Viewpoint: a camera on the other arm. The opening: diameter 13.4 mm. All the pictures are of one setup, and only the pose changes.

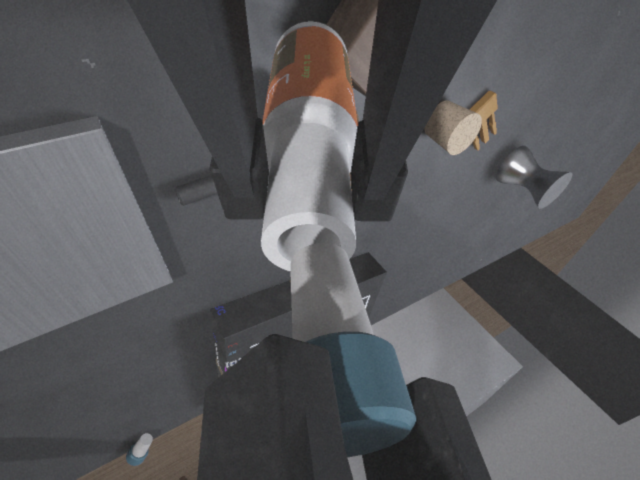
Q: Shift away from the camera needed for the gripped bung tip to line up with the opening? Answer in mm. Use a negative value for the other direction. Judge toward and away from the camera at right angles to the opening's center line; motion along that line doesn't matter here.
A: 3.9
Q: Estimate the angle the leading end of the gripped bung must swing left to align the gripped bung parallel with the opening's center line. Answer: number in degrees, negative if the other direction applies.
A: -7
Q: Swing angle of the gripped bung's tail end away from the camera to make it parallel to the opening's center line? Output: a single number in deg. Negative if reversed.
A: 4
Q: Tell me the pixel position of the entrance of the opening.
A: (308, 246)
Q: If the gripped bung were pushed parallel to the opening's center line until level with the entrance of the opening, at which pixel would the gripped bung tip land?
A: (319, 233)

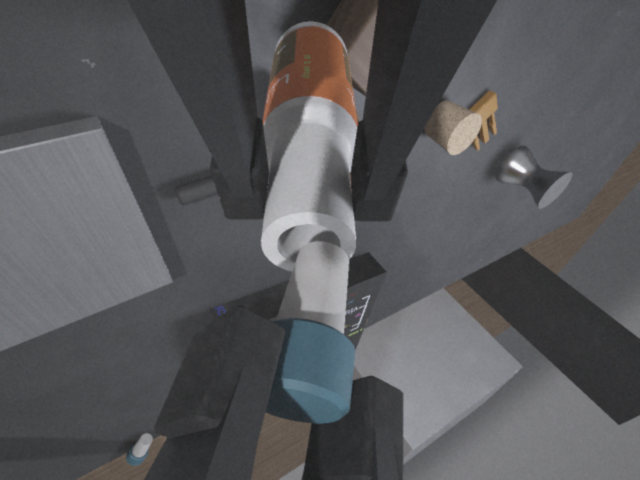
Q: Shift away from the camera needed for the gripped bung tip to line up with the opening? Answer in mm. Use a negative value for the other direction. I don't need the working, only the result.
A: -3.0
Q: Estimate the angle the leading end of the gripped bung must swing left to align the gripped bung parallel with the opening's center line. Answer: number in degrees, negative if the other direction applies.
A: 10
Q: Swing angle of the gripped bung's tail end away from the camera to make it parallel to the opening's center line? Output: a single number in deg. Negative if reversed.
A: 2
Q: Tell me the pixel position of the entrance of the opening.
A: (308, 246)
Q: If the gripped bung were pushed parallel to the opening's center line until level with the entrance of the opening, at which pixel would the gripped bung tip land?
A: (323, 255)

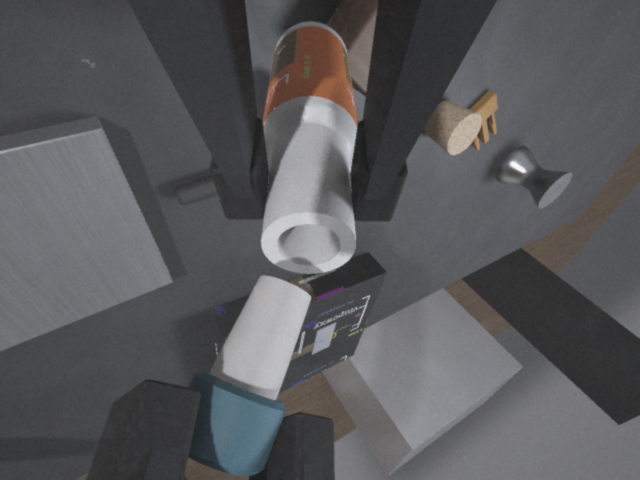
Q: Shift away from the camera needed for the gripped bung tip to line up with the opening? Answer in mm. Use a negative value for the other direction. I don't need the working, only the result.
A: -2.3
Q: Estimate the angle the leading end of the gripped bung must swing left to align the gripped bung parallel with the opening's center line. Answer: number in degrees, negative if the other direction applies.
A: 20
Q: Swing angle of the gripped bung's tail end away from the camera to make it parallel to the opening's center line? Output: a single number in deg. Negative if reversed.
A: -19
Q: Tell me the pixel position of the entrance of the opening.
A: (308, 246)
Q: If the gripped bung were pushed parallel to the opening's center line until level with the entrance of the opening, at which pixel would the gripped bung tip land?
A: (287, 252)

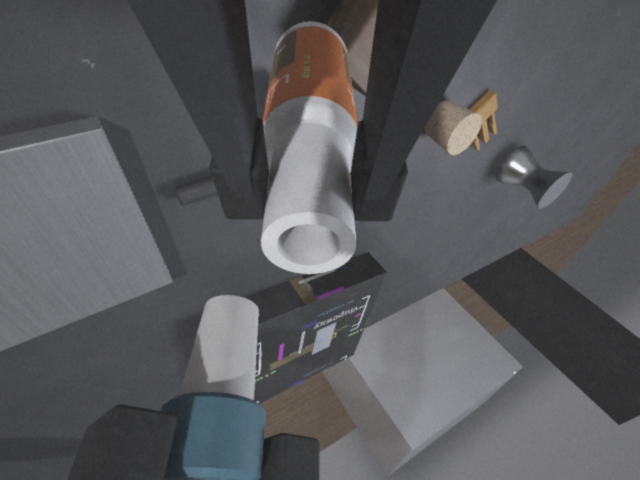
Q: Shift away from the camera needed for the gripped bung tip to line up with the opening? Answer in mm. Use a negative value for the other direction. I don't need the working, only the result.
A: -10.9
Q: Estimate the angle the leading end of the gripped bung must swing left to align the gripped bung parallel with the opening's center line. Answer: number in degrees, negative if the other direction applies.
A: 0
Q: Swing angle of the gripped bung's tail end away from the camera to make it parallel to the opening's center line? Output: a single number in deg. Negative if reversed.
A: 0
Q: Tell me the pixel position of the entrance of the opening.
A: (308, 246)
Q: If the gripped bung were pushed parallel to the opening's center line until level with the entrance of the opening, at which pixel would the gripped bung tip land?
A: (238, 270)

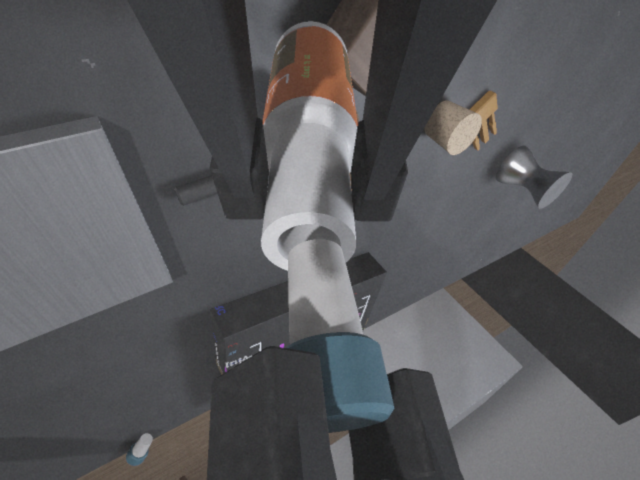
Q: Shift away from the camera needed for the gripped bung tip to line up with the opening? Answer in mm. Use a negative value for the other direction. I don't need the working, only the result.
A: 1.5
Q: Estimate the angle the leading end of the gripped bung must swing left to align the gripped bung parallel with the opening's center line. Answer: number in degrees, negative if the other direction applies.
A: -6
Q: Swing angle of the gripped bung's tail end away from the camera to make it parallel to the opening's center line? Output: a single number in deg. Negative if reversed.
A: -4
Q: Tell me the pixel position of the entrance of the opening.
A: (308, 246)
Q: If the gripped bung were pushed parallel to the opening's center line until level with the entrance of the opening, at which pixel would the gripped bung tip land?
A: (315, 241)

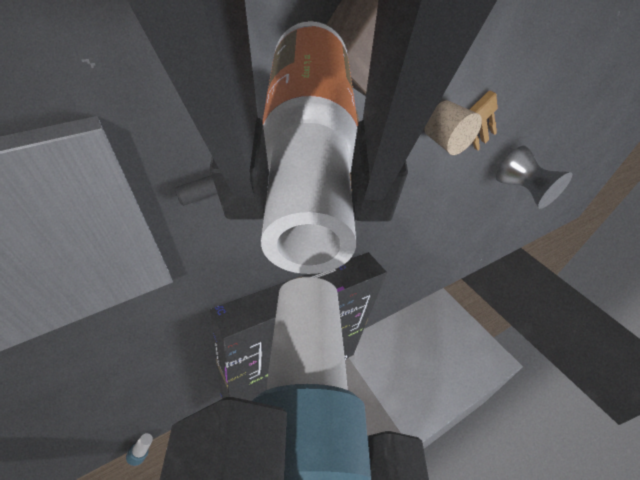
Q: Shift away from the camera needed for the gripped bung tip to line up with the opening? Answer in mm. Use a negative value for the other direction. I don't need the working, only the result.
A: 0.0
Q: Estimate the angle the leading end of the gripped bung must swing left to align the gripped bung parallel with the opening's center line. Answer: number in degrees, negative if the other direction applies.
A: 0
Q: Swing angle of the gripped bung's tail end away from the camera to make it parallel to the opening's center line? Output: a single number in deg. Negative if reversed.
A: 0
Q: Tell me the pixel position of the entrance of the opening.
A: (308, 246)
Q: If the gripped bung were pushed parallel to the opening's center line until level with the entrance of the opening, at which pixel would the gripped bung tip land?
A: (308, 246)

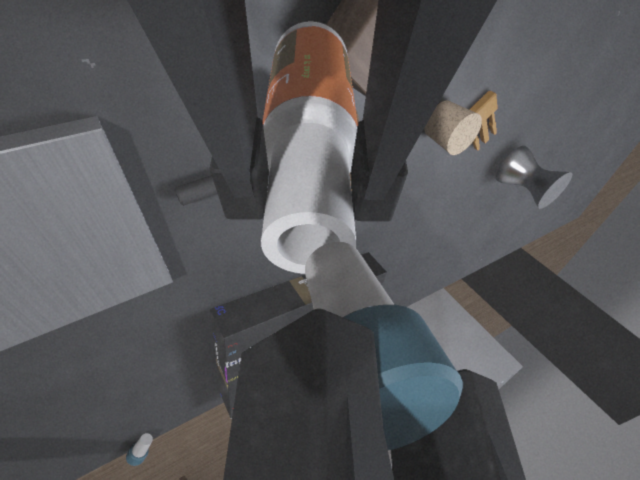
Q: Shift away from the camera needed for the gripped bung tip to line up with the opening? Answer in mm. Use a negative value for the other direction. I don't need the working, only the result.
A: 3.1
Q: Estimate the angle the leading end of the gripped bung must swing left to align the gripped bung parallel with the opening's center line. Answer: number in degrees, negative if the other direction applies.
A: -13
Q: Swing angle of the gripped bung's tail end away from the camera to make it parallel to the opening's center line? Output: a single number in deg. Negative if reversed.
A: 15
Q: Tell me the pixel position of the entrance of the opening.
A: (308, 246)
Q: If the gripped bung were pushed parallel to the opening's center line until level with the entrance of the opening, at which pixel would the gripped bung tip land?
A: (331, 236)

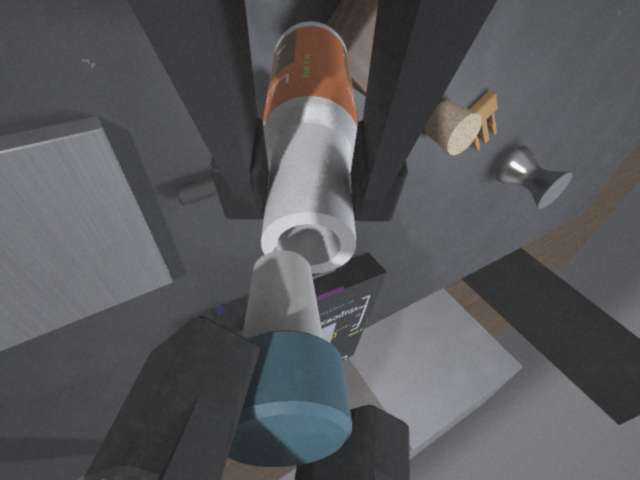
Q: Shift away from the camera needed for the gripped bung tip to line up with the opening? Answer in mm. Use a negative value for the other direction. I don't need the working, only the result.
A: 1.7
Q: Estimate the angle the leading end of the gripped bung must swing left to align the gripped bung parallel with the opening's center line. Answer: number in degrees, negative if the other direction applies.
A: -4
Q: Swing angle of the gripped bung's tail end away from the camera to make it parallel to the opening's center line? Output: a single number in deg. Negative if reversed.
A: 11
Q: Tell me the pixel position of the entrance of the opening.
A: (308, 246)
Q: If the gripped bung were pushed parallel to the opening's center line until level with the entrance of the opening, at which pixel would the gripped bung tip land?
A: (284, 239)
